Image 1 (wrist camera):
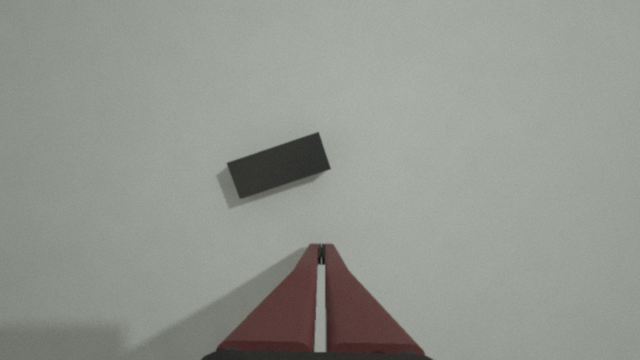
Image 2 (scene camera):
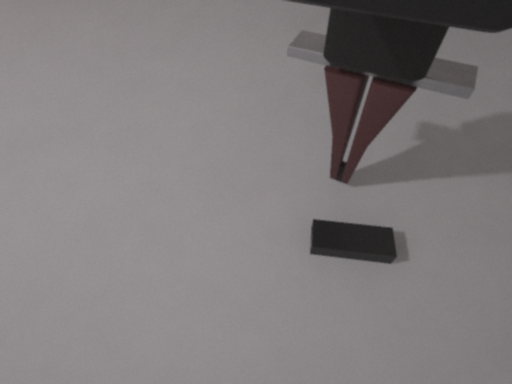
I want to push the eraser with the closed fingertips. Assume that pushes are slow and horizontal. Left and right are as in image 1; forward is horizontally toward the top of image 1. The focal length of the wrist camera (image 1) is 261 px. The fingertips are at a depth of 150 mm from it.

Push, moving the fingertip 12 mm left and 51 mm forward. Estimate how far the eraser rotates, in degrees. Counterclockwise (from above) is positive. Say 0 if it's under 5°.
29

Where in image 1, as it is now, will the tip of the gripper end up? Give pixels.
(299, 157)

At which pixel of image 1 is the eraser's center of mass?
(280, 165)

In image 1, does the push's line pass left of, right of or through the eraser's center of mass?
Right of it
